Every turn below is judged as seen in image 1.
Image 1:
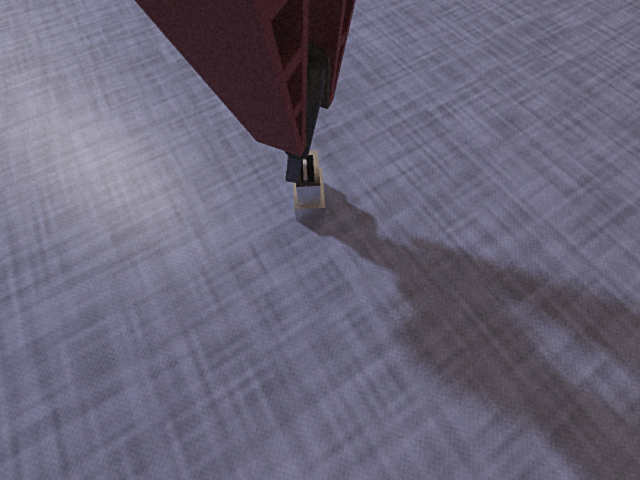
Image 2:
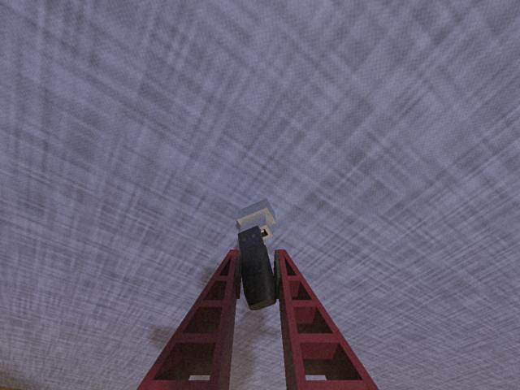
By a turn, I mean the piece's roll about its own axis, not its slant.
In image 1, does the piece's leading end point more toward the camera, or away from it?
away
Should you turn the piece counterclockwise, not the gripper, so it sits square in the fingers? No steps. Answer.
no
